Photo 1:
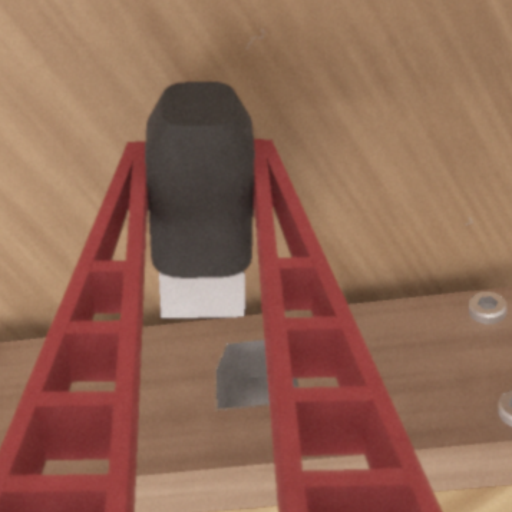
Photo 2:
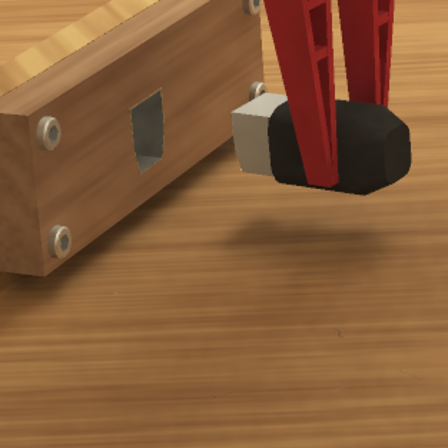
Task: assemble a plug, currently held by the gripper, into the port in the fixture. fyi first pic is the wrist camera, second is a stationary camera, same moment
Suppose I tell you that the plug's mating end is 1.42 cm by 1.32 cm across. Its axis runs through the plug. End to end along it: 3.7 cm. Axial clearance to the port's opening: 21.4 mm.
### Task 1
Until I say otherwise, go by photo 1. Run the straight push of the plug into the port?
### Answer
Not yet. Tilt the plug's rear end 8° to the left and 2° further from the camera, pivoting on its tip. Shift the plug 0.006 m to the right and 0.001 m nearer to the camera. Then slide it straight in.
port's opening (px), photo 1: [255, 372]
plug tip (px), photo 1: [202, 287]
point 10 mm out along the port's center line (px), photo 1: [248, 332]
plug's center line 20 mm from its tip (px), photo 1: [200, 193]
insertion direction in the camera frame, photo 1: [0.16, 0.79, 0.59]
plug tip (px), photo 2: [250, 133]
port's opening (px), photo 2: [148, 132]
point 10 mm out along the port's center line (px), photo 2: [190, 136]
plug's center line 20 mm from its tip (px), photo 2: [329, 144]
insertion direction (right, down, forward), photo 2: [-0.90, -0.12, 0.41]
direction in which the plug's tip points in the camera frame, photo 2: [-0.83, -0.16, 0.53]
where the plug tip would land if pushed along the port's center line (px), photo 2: [161, 125]
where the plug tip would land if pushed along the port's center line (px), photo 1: [221, 374]
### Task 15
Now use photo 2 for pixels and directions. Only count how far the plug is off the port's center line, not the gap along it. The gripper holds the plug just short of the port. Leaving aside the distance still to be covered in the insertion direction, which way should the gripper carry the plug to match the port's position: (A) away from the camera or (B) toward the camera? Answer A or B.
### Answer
B
